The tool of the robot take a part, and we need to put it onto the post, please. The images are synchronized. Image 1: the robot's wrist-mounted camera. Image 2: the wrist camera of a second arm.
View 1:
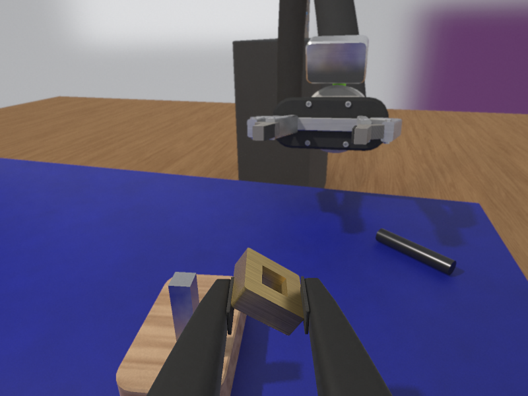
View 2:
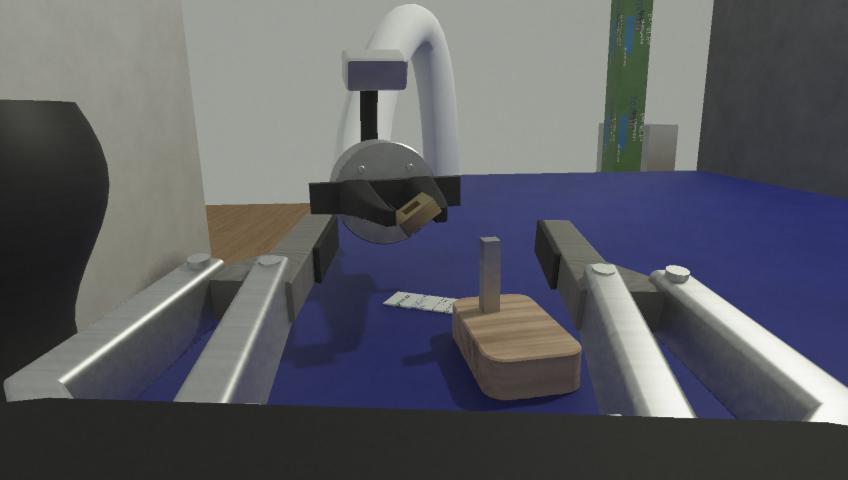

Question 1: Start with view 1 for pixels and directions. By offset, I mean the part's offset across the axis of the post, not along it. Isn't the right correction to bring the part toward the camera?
No

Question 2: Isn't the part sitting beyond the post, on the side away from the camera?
No

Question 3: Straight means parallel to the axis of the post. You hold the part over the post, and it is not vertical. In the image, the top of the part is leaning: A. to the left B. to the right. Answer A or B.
B

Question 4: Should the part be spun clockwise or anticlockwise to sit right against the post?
clockwise

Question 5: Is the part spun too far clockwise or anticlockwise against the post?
anticlockwise
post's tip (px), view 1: [182, 279]
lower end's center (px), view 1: [260, 298]
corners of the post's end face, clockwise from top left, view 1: [175, 271], [196, 272], [190, 286], [167, 285]
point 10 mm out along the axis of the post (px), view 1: [179, 258]
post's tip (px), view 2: [490, 239]
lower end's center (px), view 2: [420, 219]
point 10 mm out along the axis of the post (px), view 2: [490, 220]
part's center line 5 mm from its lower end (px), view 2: [415, 212]
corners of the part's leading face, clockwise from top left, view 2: [399, 227], [430, 203], [442, 211], [408, 237]
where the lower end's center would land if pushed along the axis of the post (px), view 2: [420, 234]
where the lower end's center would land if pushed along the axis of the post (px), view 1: [260, 317]
